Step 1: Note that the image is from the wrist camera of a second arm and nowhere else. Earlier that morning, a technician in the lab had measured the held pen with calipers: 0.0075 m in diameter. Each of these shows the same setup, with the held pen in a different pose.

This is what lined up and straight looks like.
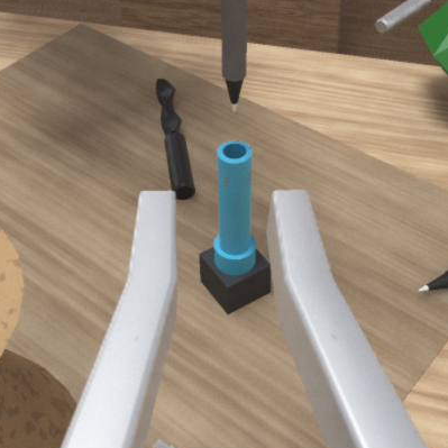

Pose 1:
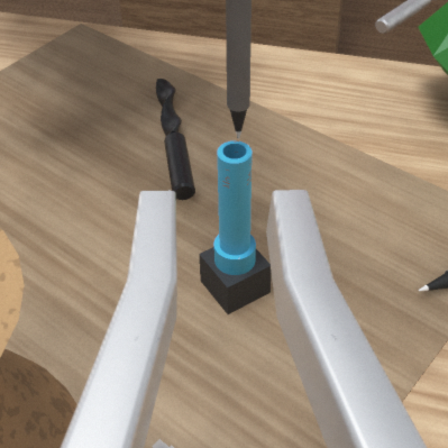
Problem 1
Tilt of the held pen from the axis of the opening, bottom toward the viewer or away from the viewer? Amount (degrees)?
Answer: 0 degrees
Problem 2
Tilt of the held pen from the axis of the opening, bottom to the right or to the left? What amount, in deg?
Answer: 0 degrees
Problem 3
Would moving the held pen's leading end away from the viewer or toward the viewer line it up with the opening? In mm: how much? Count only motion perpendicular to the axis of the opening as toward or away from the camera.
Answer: toward, 4.9 mm
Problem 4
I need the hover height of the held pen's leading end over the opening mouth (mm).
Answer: 1.5 mm

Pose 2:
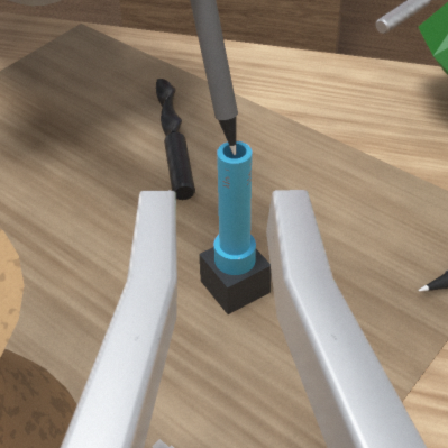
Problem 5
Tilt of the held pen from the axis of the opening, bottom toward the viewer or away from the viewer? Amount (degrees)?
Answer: toward, 15 degrees
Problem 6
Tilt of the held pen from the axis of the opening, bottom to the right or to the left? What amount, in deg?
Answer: right, 10 degrees
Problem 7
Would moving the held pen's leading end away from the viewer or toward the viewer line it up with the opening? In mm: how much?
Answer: away, 4.5 mm
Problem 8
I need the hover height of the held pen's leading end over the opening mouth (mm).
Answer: 2.6 mm

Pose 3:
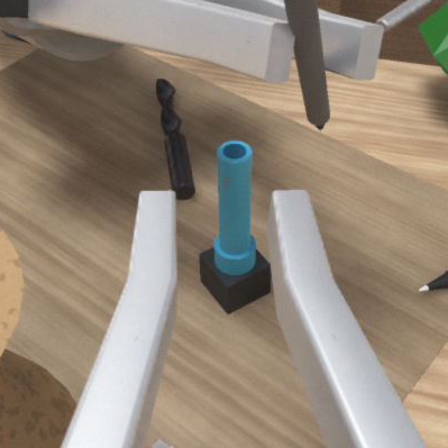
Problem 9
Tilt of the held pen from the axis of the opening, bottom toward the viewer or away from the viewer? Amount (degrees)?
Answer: away, 31 degrees
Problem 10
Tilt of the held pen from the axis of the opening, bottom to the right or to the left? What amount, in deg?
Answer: right, 7 degrees
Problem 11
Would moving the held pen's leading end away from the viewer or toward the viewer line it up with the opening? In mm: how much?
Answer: toward, 10.6 mm
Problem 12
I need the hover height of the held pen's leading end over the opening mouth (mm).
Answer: 1.7 mm

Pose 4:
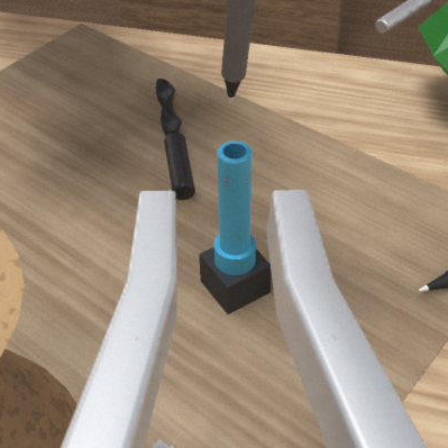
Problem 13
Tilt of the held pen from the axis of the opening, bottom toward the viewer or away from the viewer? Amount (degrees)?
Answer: away, 15 degrees
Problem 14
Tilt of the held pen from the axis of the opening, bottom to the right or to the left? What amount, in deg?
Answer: left, 4 degrees
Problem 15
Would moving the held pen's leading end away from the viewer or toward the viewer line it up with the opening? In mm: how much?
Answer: toward, 1.1 mm
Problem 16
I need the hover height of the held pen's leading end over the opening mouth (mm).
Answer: 19.5 mm
